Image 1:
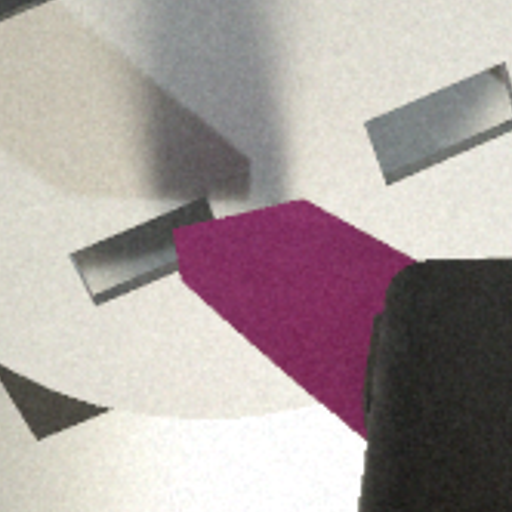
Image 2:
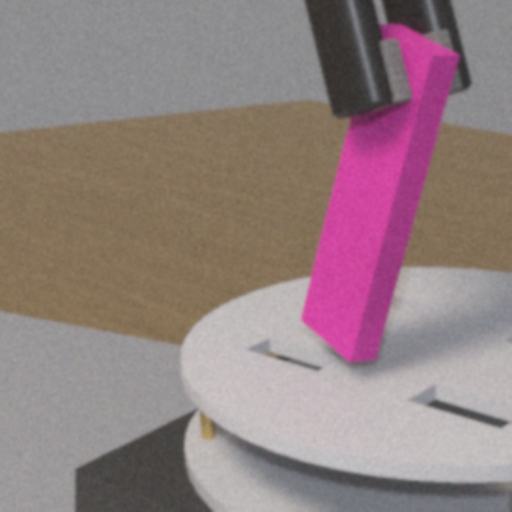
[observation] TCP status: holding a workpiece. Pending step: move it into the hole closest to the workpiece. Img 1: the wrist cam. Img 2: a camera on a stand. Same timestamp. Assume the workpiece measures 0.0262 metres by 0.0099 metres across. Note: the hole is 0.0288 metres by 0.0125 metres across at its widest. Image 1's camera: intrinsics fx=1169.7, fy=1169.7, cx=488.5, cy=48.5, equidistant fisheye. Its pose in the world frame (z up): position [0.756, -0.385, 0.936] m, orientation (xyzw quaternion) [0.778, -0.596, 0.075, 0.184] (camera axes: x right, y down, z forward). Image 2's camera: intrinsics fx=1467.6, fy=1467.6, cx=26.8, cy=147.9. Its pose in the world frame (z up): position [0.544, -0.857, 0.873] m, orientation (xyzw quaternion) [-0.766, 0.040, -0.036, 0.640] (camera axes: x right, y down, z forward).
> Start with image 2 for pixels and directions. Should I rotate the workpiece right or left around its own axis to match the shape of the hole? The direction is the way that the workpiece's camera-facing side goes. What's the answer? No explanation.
Right

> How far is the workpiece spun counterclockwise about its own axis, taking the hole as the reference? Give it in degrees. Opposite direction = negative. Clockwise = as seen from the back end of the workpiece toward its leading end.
-16

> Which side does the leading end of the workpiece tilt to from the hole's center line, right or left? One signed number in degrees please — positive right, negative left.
-14

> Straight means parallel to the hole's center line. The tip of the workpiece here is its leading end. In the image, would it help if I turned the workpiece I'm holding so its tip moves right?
Yes

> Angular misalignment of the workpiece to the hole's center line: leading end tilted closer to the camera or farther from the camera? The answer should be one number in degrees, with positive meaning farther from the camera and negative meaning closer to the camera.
5

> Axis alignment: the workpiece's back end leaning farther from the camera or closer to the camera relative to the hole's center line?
Closer

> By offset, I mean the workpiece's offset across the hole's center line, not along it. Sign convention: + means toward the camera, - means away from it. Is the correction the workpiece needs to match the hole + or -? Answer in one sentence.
The correction is -.

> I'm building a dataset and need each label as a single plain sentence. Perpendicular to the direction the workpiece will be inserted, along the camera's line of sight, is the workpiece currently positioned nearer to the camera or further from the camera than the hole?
It is positioned nearer to the camera.
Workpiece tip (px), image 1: (242, 238)
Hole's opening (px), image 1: (149, 252)
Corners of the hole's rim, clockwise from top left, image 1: (68, 254), (205, 196), (229, 249), (95, 306)
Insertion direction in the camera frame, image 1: [-0.37, -0.29, 0.88]
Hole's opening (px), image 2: (293, 354)
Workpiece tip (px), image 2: (337, 339)
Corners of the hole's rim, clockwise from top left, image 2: (245, 349), (270, 338), (341, 358), (317, 371)
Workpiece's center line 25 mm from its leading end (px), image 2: (356, 268)
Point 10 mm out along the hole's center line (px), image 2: (292, 325)
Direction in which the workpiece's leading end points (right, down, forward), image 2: [-0.15, 0.92, 0.37]
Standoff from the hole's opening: 10 mm
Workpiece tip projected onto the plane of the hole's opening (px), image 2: (338, 367)
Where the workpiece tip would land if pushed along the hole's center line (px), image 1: (233, 217)
